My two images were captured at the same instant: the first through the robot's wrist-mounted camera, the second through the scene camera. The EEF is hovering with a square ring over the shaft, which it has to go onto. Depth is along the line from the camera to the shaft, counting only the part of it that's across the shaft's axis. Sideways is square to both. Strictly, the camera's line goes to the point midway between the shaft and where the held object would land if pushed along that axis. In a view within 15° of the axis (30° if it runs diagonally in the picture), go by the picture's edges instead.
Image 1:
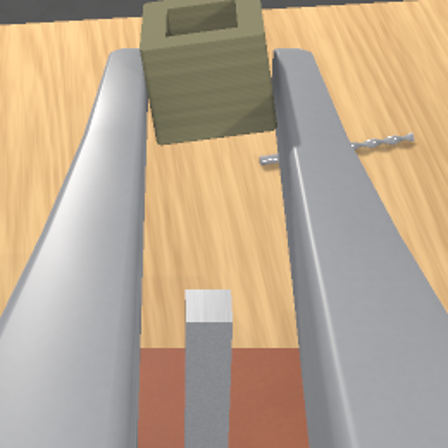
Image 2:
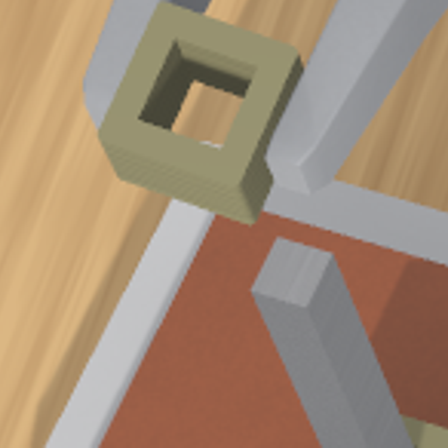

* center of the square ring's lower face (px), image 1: [216, 111]
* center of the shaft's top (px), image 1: [208, 305]
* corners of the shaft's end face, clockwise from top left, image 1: [185, 289], [230, 289], [232, 322], [185, 322]
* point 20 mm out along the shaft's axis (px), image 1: [211, 193]
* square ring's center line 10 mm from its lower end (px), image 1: [204, 38]
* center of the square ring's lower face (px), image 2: [215, 134]
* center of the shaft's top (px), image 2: [291, 272]
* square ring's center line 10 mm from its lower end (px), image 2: [201, 102]
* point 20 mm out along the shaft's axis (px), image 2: [251, 180]
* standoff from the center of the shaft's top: 31.9 mm
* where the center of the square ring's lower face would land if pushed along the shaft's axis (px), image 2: [281, 283]
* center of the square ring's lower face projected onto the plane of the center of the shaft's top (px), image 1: [211, 297]

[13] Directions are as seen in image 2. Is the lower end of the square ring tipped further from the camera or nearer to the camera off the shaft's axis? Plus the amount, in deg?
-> further, 12 degrees

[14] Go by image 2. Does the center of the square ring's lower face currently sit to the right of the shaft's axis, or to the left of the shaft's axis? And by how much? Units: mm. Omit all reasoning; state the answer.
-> left, 1.4 mm

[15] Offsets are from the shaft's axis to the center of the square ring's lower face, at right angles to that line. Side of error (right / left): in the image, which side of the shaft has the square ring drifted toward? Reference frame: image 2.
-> Left

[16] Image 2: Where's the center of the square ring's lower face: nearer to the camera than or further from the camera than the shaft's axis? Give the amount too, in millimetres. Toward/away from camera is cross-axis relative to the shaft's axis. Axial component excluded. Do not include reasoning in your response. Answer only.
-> nearer, 0.7 mm
